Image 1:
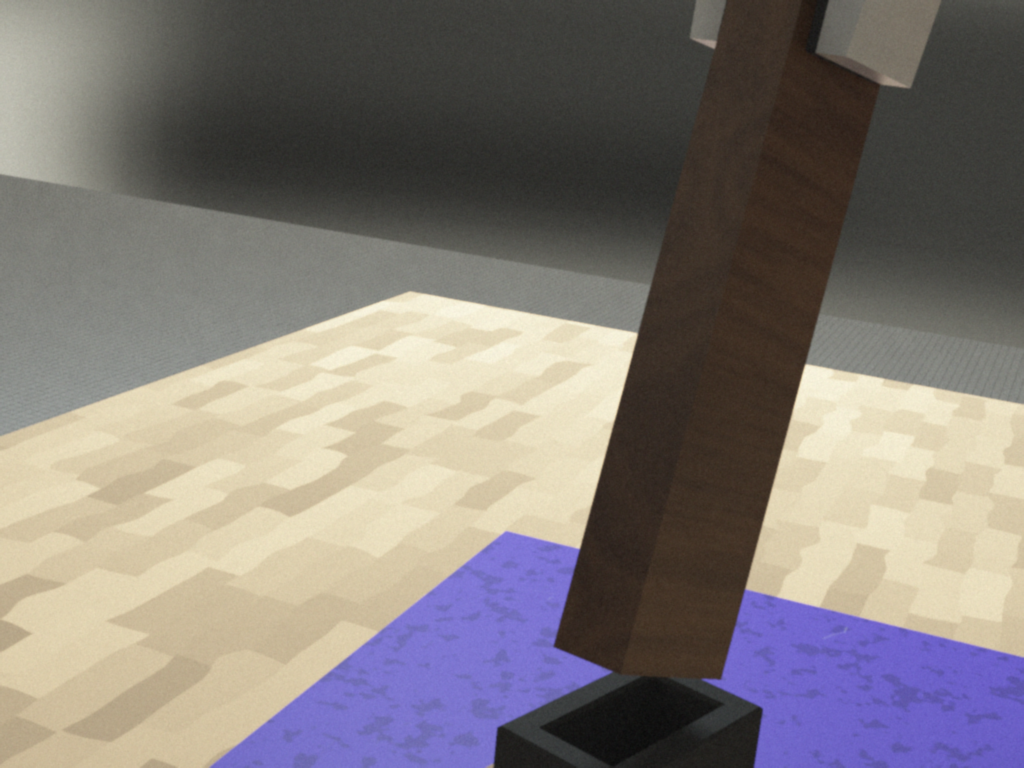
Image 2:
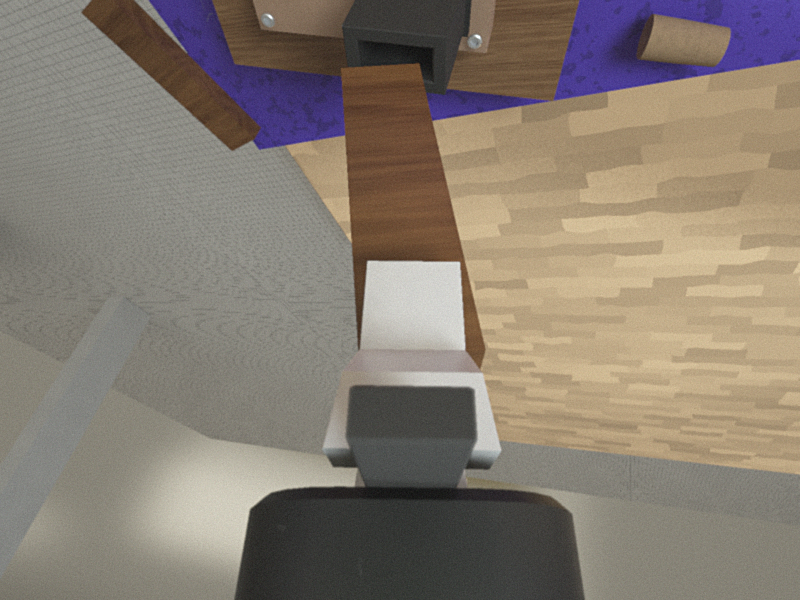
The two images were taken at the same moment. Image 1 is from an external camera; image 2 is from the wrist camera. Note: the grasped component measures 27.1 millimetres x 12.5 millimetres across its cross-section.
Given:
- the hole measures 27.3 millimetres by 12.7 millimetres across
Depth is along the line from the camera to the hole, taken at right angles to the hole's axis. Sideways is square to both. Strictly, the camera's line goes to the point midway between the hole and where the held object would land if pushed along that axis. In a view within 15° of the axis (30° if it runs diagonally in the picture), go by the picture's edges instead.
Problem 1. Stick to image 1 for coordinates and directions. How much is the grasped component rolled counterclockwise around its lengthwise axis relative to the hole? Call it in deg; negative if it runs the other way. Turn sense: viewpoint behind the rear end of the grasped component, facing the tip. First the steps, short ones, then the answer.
Across its tip, its midline runs from x=607, y=651 to x=673, y=677
Matched to the hole, that would run from x=606, y=650 to x=673, y=677
So it's rolled about 2° clockwise
Answer: -2
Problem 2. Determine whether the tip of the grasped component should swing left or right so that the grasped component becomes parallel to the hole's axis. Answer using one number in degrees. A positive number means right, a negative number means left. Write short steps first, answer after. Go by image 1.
Tip at x=639, y=664
50 mm back along its center line: x=726, y=340
If it were straight, that would be at x=680, y=340
The difference has a component of 47.4 px right
At about 6.98 px/mm, that's 47.4 / 6.98 = 6.8 mm
Its rear end leans asin(6.8 / 50) = 8° that way, so its tip points left
Answer: 8
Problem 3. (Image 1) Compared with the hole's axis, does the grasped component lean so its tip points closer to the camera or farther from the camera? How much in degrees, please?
18 degrees closer
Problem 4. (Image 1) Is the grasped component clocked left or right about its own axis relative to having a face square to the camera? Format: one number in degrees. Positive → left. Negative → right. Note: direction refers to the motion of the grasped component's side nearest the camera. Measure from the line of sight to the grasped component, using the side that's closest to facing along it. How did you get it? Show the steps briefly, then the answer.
Across its tip, its midline runs from x=607, y=651 to x=673, y=677
Square to the camera, that would run from x=599, y=652 to x=680, y=675
So it's rolled about 33° left
Answer: 33
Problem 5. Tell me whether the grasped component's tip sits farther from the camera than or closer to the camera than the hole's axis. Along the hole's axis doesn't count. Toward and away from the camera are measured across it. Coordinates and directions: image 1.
Closer
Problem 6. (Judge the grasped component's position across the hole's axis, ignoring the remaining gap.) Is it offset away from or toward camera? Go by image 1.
Toward
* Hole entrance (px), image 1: x=634, y=715
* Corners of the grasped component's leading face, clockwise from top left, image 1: x=553, y=647, x=656, y=654, x=721, y=679, x=620, y=674
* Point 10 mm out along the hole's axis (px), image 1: x=641, y=656
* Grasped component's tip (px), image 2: x=381, y=82
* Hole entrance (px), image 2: x=395, y=62
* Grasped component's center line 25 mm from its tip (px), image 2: x=387, y=125
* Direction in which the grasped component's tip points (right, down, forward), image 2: [-0.11, -0.81, 0.58]
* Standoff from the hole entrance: 10.3 mm
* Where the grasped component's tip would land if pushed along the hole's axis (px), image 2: x=388, y=65
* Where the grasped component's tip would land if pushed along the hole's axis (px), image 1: x=631, y=725
